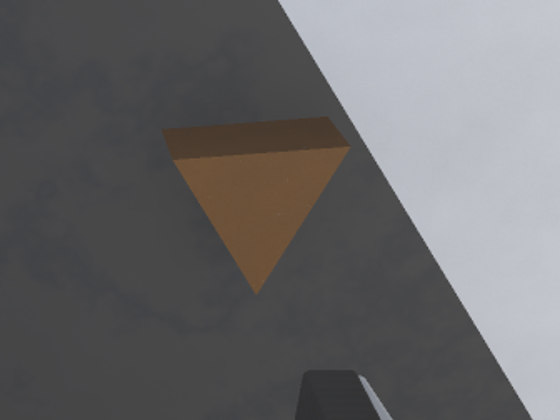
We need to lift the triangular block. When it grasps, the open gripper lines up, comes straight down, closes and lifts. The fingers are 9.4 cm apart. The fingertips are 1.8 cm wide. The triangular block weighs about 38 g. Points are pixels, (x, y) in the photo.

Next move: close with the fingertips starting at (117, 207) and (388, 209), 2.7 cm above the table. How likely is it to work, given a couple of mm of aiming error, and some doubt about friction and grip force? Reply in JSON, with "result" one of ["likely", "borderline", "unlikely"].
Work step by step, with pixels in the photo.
Way in: clear.
Between the pads: nothing. They close 0.4 cm short of it.
Answer: {"result": "unlikely"}
